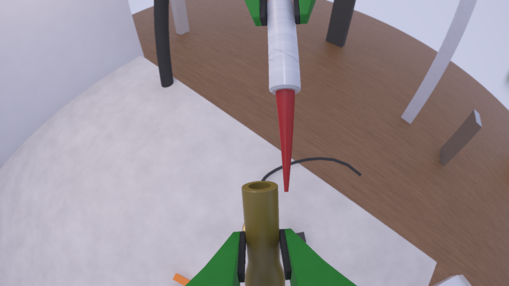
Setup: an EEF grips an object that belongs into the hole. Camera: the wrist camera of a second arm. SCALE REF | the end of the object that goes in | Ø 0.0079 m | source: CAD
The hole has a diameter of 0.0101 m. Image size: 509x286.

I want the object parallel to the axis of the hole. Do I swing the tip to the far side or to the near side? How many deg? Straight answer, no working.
Far side, 9 degrees
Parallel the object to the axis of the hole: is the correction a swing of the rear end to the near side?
Yes
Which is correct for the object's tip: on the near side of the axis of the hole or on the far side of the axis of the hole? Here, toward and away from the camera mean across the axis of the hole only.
Near side
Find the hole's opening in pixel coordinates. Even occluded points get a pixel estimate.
(259, 185)
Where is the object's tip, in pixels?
(286, 191)
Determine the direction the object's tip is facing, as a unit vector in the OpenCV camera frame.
[0.00, 1.00, -0.08]
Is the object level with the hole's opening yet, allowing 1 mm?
Yes
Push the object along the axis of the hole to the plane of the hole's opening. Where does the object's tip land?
(286, 193)
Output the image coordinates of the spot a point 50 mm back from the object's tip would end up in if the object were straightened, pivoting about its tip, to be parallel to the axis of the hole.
(279, 60)
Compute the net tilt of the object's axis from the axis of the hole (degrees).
10 degrees
